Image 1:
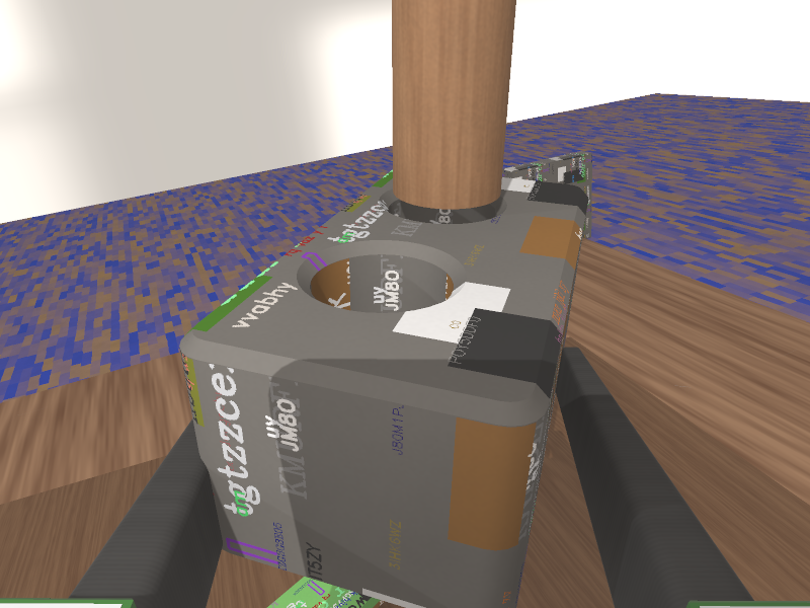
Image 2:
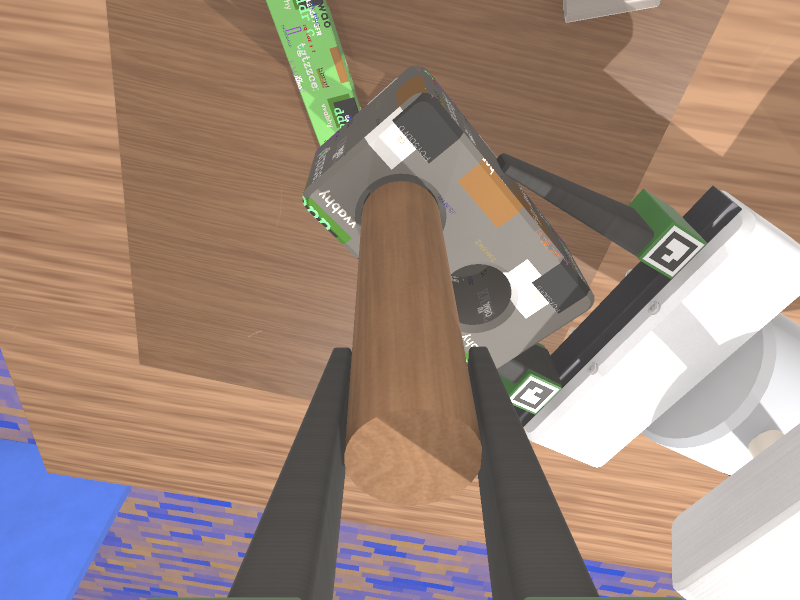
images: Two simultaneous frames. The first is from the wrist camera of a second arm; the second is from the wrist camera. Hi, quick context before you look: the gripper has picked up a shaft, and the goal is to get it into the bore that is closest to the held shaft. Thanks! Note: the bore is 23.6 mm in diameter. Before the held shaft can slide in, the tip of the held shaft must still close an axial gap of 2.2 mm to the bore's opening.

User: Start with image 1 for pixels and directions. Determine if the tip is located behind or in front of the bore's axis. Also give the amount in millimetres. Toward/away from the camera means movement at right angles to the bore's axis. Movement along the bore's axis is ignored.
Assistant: behind, 0.6 mm
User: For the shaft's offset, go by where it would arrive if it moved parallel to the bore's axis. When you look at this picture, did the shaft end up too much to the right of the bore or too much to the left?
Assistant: right
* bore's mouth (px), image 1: (442, 201)
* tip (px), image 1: (446, 190)
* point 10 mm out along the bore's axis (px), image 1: (444, 155)
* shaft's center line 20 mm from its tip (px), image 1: (450, 93)
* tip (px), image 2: (400, 217)
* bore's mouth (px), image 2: (400, 217)
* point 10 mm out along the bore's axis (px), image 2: (401, 232)
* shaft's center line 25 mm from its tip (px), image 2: (402, 258)
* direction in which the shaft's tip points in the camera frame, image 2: [-0.02, -0.54, 0.84]
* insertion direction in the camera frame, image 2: [-0.02, -0.53, 0.85]
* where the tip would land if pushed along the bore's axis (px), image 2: (400, 214)
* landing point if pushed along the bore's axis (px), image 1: (446, 200)
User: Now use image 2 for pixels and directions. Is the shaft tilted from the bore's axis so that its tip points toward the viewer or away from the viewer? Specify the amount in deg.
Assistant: toward, 1°
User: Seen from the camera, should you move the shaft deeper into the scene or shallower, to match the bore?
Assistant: Deeper
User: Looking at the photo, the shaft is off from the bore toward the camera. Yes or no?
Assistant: Yes
